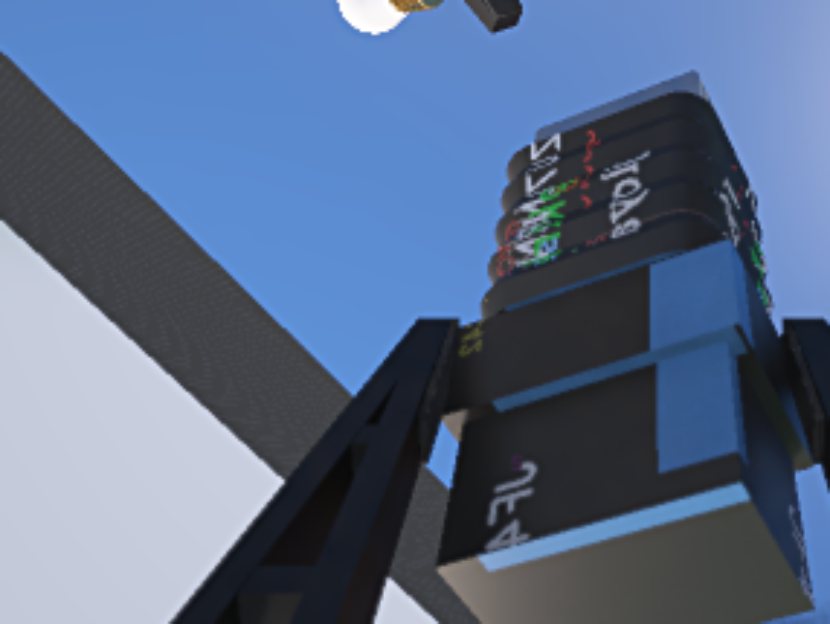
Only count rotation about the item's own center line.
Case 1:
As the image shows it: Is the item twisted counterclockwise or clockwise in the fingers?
Counterclockwise
